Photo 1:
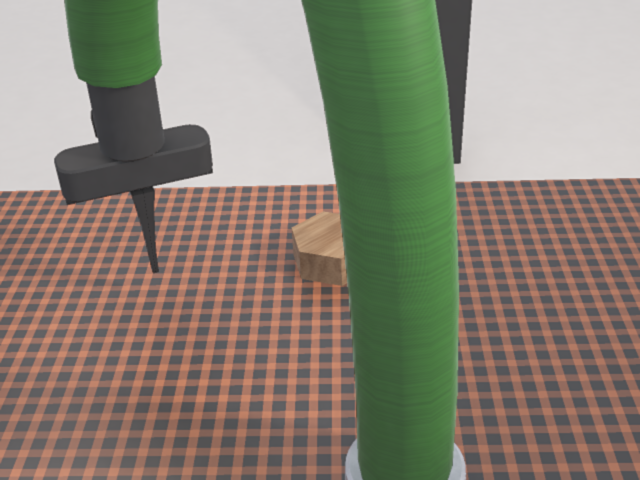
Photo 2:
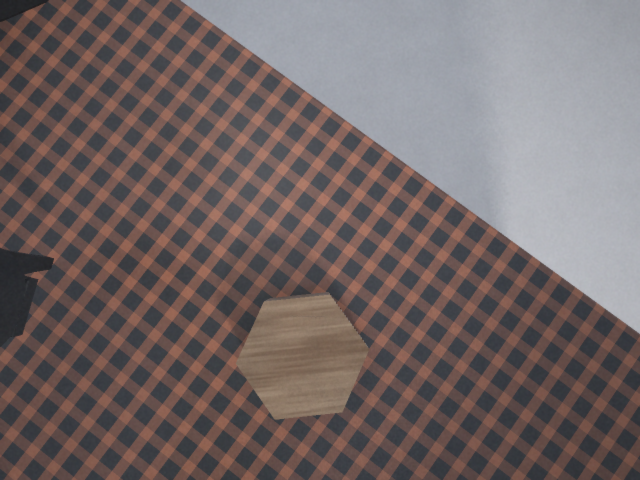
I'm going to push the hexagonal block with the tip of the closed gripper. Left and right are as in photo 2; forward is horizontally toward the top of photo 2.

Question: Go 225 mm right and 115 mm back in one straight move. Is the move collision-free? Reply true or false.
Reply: false
